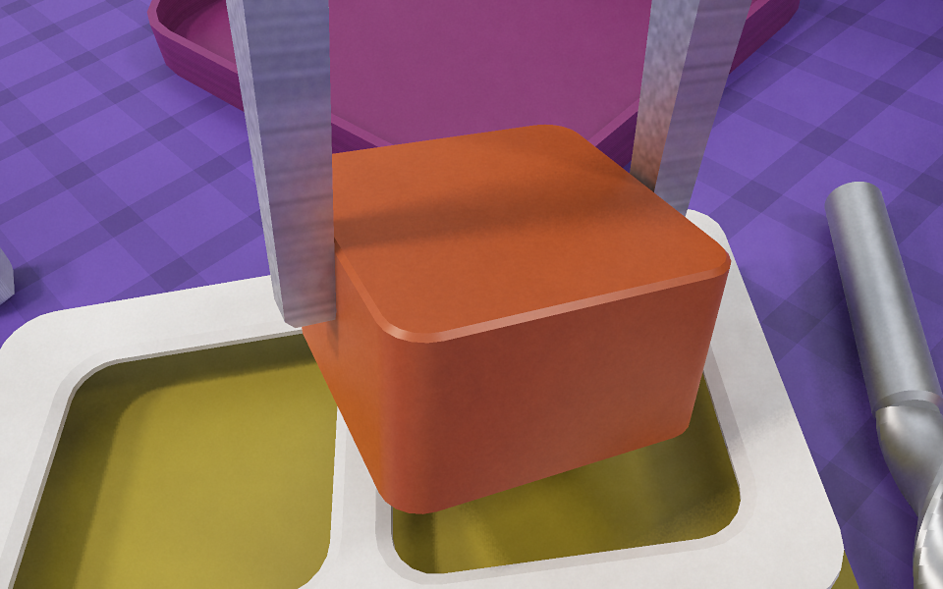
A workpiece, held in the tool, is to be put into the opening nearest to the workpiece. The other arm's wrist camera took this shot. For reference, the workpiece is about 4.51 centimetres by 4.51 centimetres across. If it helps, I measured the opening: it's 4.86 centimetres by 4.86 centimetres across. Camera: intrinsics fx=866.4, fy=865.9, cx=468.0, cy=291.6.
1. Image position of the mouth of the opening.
(546, 403)
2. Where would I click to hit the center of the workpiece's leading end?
(485, 370)
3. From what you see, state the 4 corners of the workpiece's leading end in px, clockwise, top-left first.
(299, 318), (545, 266), (698, 429), (397, 522)
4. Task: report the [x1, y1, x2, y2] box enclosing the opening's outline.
[389, 264, 754, 577]
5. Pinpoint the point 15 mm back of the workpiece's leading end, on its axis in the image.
(492, 285)
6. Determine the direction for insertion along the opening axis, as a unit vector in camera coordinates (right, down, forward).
[0.17, 0.67, 0.72]
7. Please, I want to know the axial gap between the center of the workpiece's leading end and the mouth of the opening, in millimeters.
8.4
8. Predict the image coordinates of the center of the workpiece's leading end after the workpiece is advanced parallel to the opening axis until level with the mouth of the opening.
(494, 403)
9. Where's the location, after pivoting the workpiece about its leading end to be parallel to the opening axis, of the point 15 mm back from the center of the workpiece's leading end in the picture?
(468, 302)
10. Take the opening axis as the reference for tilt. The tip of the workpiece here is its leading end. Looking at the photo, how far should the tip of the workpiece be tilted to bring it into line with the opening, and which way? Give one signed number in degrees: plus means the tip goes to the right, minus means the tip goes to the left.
14°
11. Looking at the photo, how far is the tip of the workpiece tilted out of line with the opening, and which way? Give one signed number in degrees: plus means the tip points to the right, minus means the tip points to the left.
-14°
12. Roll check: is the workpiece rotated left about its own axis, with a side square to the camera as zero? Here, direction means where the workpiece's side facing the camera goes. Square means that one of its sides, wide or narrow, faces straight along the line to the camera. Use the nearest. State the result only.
No
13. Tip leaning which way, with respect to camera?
Toward the camera.
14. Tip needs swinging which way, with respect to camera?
Away from the camera.
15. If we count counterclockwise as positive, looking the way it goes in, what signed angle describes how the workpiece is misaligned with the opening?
22°
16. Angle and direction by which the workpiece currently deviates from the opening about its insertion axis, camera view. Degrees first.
22° counterclockwise
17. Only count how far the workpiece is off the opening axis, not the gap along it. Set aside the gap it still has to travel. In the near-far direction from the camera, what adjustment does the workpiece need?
Move it nearer the camera.
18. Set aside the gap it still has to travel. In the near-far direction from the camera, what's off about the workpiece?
It's too far from the camera.
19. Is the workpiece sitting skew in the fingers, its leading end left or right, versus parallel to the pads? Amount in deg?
0 degrees
